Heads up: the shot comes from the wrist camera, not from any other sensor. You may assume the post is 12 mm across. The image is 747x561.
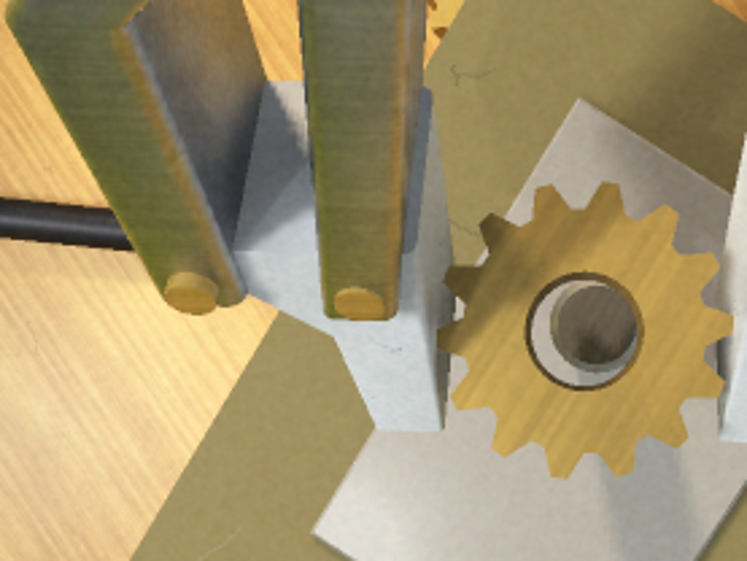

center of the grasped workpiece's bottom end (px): [584, 333]
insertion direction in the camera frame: [0.07, -0.09, 0.99]
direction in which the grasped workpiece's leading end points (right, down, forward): [0.00, -0.07, 1.00]
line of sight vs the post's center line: 4 deg
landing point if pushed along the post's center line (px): [591, 332]
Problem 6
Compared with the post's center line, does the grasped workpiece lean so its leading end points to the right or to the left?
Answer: left
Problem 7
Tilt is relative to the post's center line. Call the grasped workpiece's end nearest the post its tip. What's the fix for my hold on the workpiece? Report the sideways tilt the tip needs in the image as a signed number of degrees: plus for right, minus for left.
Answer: 4°
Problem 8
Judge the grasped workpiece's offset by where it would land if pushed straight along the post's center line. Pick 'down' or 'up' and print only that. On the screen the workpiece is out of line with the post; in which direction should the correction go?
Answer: up
